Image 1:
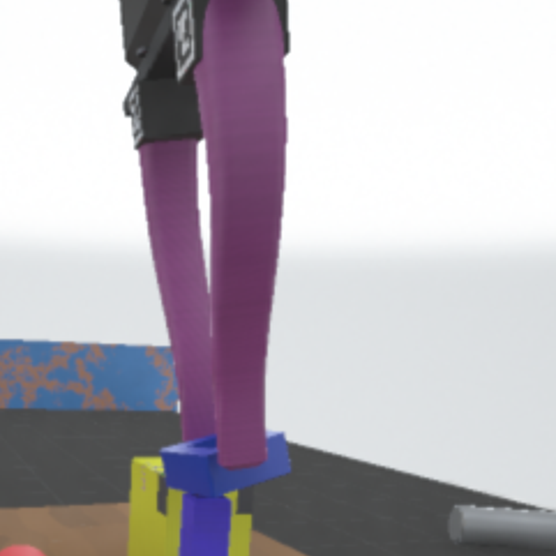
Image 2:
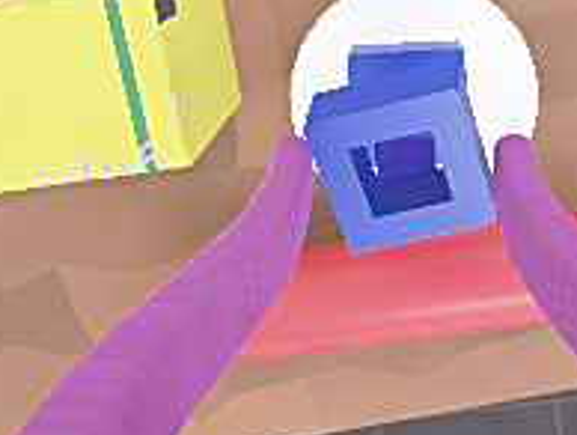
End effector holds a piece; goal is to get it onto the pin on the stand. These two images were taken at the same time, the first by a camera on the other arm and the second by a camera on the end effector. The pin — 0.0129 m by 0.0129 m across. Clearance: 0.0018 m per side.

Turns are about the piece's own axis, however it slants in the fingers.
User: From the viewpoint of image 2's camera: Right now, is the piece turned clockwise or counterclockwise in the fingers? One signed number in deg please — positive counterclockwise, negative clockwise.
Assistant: +16.2
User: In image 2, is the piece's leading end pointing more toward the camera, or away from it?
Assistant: Away
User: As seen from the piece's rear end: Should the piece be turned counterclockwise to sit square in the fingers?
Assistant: No
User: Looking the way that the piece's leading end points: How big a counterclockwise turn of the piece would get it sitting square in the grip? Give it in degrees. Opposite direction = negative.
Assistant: -16.2
